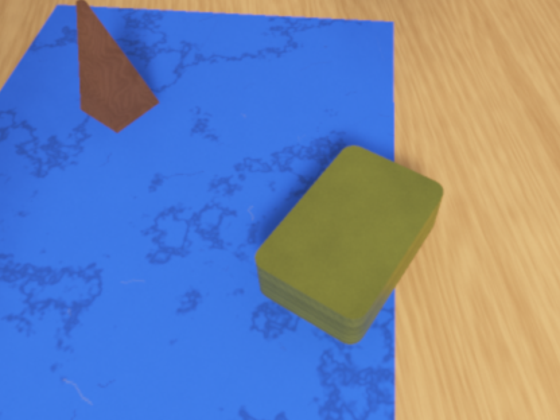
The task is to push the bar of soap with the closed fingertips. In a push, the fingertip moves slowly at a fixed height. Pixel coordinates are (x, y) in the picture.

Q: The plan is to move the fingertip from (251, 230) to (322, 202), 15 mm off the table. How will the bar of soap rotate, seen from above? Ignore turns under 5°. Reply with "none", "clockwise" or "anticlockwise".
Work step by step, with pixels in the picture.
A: In the picture, it goes mostly right.
The center of mass is at (352, 237).
The push's line passes above the center of mass.
Pushing right, above the center of mass, turns it clockwise.
Answer: clockwise
